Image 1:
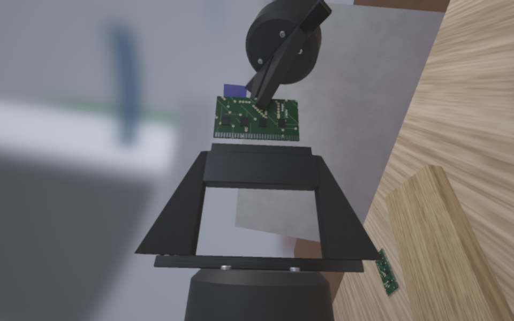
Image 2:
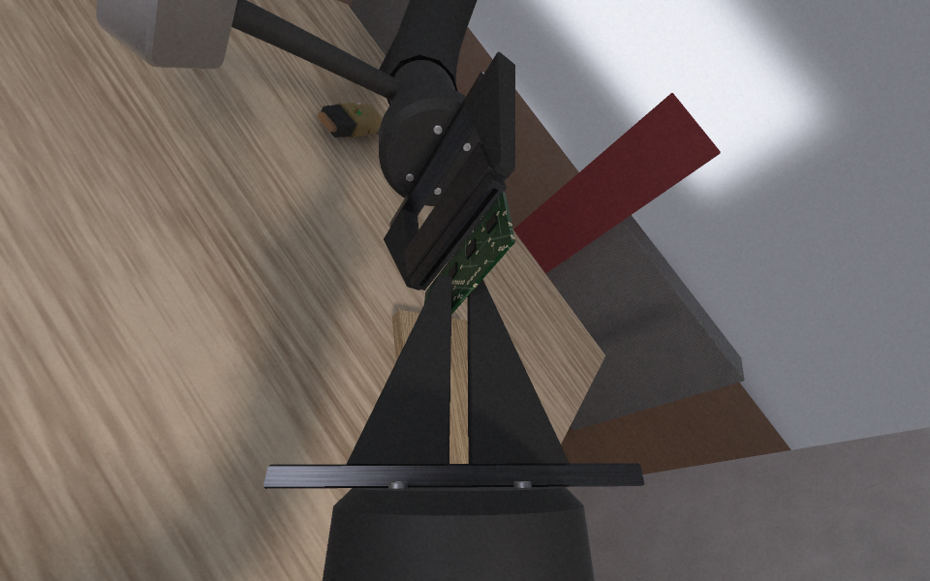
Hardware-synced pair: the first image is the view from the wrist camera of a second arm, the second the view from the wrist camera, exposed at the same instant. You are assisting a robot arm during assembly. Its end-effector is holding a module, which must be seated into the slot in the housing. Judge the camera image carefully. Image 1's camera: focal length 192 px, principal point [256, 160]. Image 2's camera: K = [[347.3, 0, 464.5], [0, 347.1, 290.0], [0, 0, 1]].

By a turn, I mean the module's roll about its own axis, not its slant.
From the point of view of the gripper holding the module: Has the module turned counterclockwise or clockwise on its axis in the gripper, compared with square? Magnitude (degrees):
29° clockwise
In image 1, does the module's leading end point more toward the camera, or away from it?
Toward
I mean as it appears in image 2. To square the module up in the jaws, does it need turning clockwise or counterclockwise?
Counterclockwise
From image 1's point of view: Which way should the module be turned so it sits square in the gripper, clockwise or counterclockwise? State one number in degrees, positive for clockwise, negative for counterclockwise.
29
